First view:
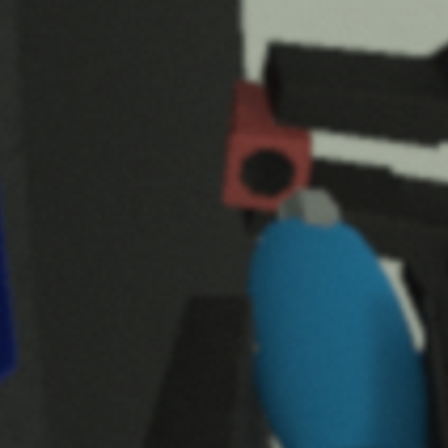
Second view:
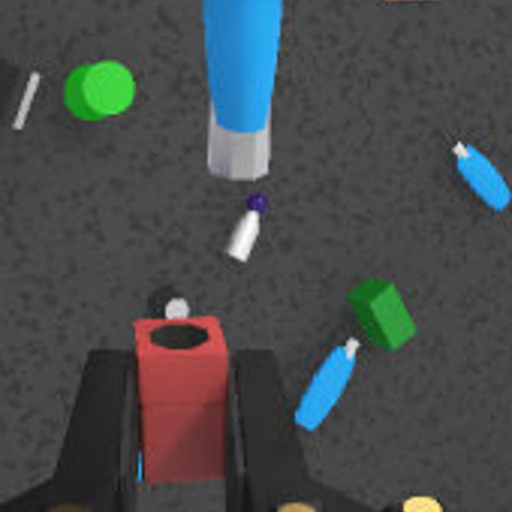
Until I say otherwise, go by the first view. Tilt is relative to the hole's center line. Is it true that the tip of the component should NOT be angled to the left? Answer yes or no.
yes
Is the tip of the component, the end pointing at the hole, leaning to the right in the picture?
No
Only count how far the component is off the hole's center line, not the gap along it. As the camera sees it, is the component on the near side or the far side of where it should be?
the near side
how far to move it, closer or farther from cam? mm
farther, 7 mm
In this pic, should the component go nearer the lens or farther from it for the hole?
Farther
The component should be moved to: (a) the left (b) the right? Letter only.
a
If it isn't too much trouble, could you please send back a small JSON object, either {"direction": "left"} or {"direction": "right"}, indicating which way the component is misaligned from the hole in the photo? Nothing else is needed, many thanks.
{"direction": "right"}
